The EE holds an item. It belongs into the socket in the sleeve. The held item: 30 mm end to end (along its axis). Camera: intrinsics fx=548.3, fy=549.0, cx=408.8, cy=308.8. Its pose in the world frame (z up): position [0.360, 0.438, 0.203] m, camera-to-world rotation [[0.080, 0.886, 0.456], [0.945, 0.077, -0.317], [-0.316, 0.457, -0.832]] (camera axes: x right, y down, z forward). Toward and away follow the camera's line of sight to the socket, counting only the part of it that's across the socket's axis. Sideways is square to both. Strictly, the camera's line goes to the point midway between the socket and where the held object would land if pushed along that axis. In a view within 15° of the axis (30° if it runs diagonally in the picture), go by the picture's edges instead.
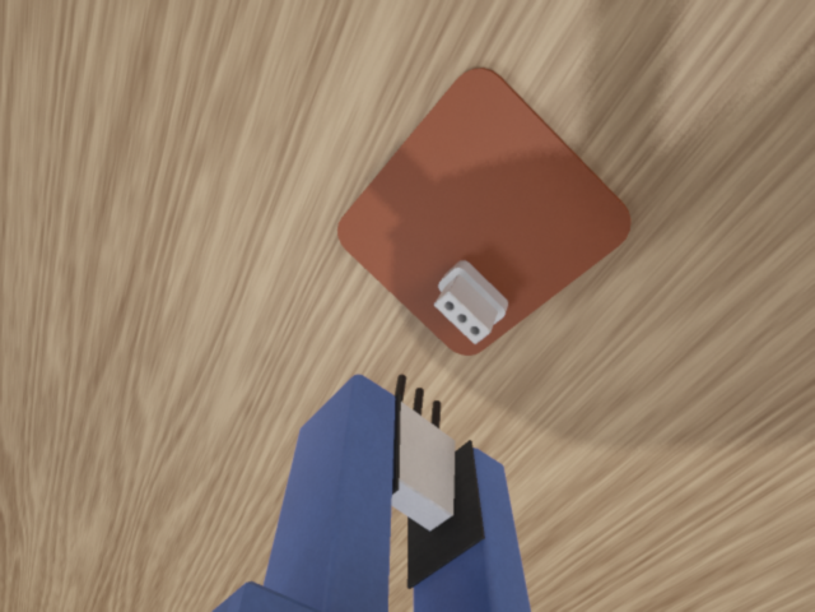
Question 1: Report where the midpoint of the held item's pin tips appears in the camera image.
(419, 390)

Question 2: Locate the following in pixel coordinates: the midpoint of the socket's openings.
(461, 318)

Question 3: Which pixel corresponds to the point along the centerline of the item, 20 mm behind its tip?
(411, 456)

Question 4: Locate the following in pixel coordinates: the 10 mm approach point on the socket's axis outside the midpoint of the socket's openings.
(452, 336)

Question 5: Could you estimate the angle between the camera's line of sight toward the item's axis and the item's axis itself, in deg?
38

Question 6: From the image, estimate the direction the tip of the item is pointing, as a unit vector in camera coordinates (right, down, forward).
[0.09, -0.50, 0.86]

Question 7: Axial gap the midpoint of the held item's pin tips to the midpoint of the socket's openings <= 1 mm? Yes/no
No

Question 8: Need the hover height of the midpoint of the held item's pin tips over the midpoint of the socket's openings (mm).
40

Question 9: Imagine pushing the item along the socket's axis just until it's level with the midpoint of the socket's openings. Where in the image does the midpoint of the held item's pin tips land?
(462, 308)

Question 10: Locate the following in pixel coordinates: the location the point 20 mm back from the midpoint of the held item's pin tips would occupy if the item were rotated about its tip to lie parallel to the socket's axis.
(388, 451)

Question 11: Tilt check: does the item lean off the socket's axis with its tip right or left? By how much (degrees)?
13° left

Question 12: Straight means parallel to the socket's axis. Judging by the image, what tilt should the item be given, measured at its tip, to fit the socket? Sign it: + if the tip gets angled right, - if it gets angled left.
13°

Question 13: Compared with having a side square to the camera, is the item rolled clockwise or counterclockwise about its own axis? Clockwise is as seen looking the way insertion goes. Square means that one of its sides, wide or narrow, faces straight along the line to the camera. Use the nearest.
Clockwise

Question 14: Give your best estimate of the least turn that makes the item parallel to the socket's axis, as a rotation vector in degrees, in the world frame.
[13, -2, 0]

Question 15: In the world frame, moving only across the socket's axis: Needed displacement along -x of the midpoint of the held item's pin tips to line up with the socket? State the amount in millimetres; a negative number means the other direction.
-3

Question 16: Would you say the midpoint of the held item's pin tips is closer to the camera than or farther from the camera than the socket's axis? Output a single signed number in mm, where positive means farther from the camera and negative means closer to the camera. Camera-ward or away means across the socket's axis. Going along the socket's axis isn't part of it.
-3

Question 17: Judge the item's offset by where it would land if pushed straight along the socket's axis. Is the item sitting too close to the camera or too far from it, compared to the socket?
Too close

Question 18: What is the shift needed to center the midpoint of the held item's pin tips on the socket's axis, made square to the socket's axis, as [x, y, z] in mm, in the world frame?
[3.3, -0.3, 0.0]
